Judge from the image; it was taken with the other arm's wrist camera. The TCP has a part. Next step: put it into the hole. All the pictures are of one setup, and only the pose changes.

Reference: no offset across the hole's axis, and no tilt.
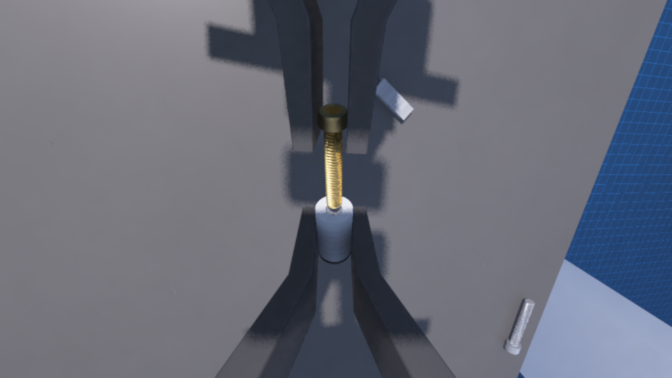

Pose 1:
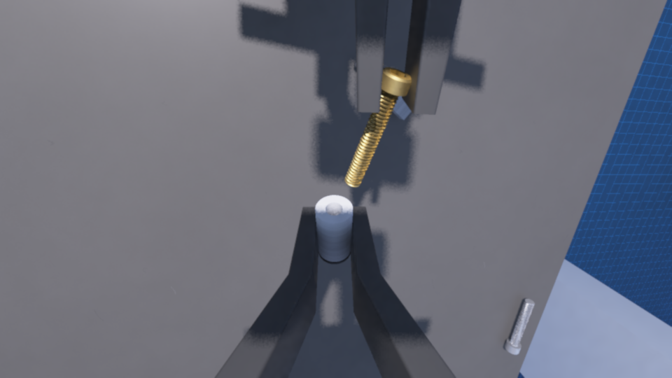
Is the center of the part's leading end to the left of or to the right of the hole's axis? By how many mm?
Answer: Right, 5 mm
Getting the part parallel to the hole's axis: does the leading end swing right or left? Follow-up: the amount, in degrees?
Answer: Right, 17 deg
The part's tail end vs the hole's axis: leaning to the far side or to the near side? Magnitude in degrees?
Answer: Far side, 6 deg
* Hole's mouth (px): (334, 208)
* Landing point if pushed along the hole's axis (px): (351, 209)
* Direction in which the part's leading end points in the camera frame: [-0.29, 0.75, 0.60]

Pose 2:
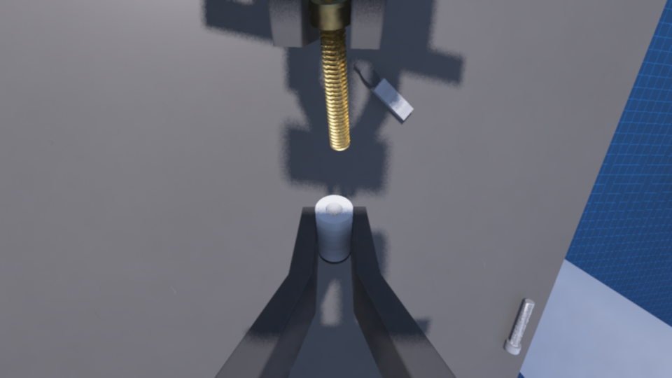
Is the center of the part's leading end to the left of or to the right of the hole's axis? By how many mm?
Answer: Right, 2 mm
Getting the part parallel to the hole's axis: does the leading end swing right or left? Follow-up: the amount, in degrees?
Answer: Left, 3 deg
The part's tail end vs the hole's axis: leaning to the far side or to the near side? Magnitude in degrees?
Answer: Near side, 5 deg
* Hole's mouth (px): (334, 208)
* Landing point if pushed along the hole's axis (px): (339, 218)
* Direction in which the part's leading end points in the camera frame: [0.06, 0.64, 0.77]

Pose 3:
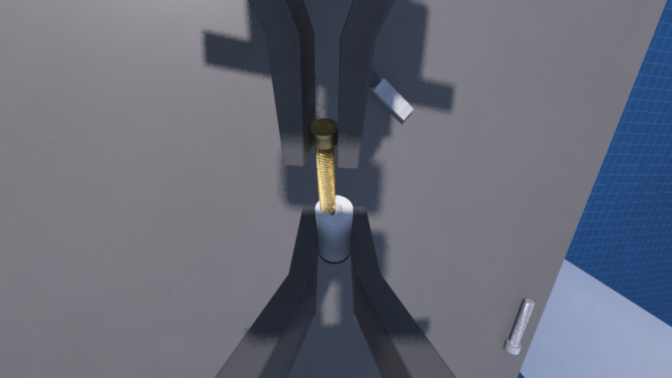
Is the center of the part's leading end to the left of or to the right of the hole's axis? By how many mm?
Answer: Left, 2 mm
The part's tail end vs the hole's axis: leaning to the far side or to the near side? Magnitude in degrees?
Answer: Near side, 6 deg
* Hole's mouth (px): (334, 208)
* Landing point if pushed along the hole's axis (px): (327, 208)
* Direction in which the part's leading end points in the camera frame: [0.00, 0.63, 0.77]

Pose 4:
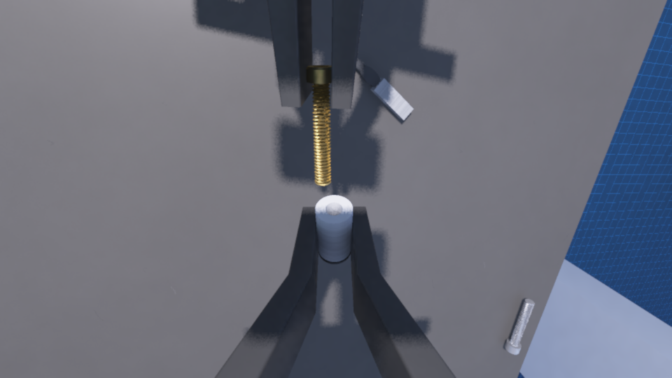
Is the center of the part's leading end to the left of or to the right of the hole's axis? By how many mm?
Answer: Left, 3 mm
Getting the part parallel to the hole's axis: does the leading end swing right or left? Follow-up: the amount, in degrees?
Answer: Right, 1 deg
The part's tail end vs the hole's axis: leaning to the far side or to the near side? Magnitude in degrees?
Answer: Far side, 18 deg
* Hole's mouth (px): (334, 208)
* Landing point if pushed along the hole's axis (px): (323, 204)
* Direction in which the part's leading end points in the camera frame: [0.00, 0.89, 0.45]

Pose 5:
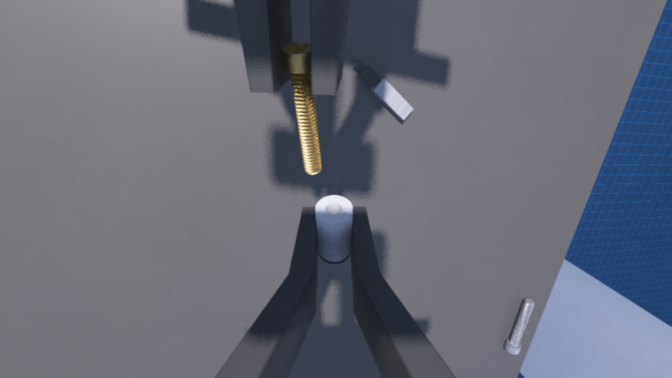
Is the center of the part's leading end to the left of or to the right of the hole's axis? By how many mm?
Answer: Left, 6 mm
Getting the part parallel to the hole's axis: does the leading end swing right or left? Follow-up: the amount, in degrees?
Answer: Left, 2 deg
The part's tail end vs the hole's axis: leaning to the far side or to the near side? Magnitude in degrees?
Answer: Far side, 1 deg
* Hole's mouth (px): (334, 208)
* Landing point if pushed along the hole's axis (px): (316, 210)
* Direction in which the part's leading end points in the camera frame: [0.04, 0.72, 0.69]

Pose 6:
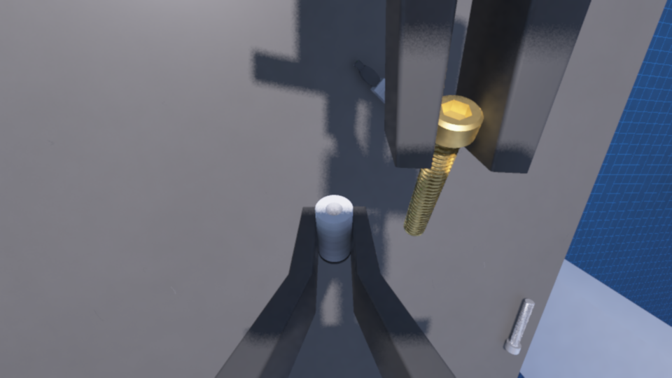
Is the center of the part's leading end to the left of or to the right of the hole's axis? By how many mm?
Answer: Right, 22 mm
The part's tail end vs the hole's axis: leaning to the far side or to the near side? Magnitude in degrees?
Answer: Near side, 8 deg
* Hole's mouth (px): (334, 208)
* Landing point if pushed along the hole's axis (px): (401, 272)
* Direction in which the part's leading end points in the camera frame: [0.02, 0.60, 0.80]

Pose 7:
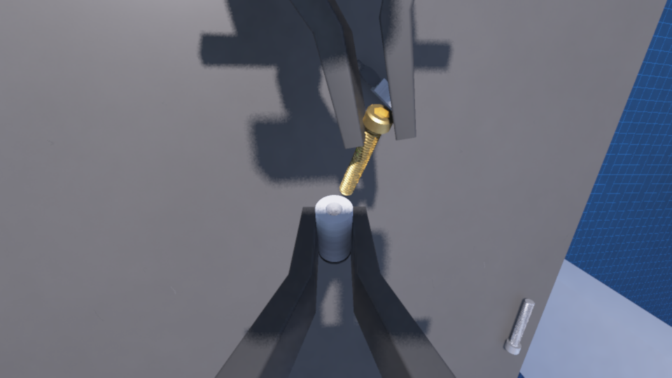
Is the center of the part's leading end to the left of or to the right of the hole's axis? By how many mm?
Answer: Right, 4 mm
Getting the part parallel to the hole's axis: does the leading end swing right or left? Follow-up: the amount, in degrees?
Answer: Right, 15 deg
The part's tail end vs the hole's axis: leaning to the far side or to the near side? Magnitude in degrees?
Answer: Near side, 7 deg
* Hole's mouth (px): (334, 208)
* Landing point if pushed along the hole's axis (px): (346, 192)
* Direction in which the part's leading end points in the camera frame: [-0.25, 0.60, 0.76]
